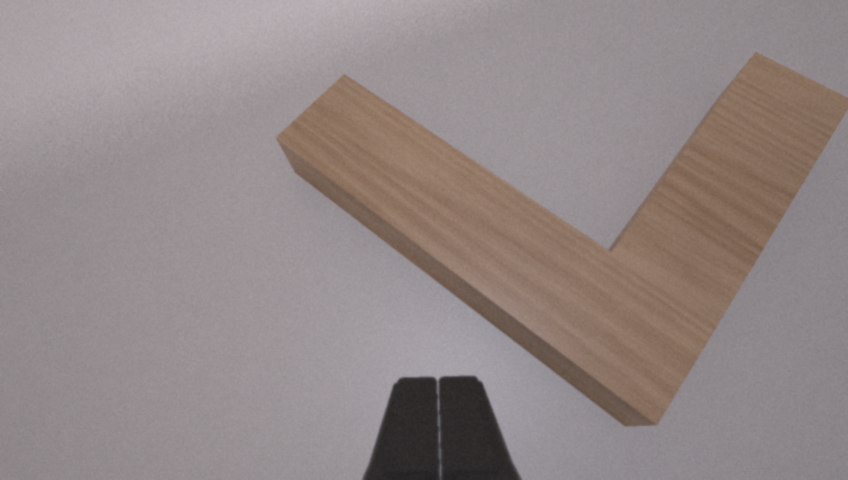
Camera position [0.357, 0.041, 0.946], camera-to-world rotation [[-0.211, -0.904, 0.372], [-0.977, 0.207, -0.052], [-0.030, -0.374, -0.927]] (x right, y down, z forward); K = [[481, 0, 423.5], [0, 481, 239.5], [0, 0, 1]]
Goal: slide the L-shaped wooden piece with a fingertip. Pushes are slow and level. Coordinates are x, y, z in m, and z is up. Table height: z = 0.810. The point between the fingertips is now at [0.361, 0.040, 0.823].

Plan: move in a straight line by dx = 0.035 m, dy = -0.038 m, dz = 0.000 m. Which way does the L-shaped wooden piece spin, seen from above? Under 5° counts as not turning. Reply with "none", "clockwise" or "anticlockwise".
none

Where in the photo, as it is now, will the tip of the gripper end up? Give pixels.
[547, 251]

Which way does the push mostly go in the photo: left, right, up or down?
up

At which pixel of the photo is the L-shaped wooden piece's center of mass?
[574, 217]
